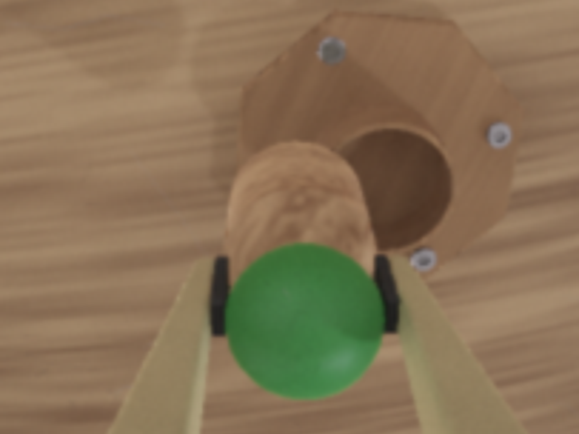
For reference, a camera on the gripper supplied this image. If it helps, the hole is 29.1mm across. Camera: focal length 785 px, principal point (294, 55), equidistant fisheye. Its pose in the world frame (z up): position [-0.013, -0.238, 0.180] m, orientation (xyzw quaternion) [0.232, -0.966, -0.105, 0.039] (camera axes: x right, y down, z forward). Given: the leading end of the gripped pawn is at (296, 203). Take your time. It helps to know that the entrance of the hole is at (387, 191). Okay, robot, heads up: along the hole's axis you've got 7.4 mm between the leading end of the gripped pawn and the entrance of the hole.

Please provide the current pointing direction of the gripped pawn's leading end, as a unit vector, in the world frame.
[0.00, 0.00, -1.00]

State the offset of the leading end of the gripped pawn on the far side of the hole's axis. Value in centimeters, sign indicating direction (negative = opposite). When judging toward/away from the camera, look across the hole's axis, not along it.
-0.52

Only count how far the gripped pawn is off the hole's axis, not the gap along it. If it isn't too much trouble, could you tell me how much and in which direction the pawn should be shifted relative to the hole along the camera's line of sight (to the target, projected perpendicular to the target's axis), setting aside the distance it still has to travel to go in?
5.2 mm away from the camera

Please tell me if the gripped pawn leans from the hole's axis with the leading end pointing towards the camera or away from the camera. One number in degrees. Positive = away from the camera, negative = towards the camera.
0

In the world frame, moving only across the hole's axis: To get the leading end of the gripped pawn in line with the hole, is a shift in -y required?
yes

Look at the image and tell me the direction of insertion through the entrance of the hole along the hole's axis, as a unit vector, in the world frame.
[0.00, 0.00, -1.00]

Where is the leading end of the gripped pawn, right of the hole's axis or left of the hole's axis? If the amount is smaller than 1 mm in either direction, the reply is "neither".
left

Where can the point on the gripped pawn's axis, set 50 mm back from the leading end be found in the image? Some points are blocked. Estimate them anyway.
(305, 335)

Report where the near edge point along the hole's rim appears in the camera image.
(375, 130)

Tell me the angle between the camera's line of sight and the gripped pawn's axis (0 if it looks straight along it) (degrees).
24°

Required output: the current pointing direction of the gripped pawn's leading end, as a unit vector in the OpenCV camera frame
[-0.03, -0.22, 0.98]

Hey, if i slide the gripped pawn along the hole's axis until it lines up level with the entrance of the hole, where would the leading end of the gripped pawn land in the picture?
(295, 189)
